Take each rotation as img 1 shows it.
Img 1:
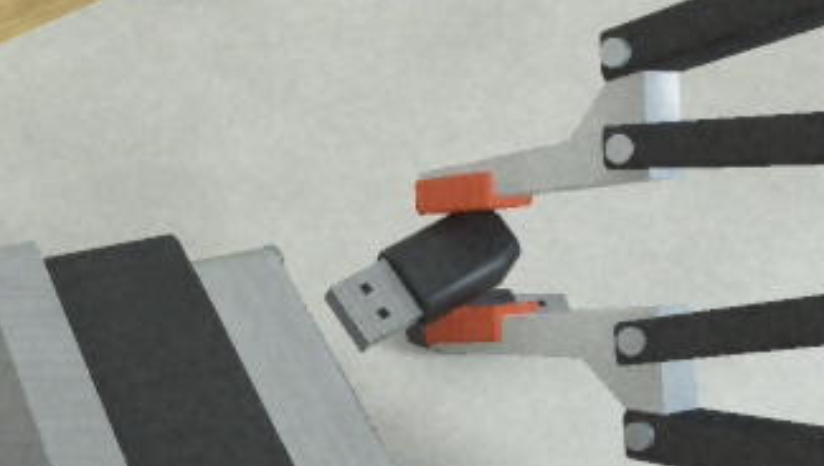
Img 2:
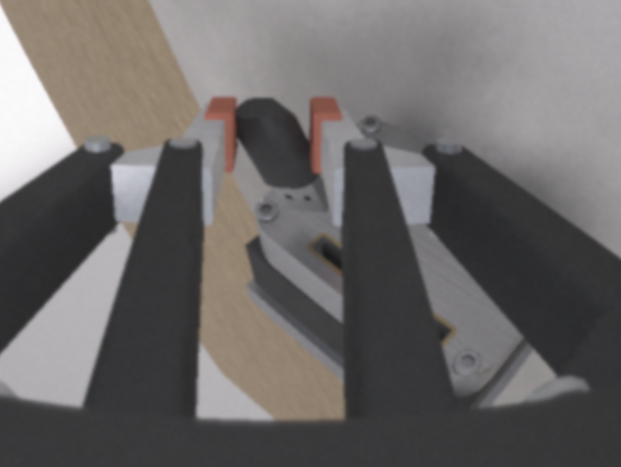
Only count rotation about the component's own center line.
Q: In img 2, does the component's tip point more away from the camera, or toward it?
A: Away

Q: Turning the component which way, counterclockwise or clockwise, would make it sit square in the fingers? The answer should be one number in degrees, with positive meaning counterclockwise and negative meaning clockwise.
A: -24
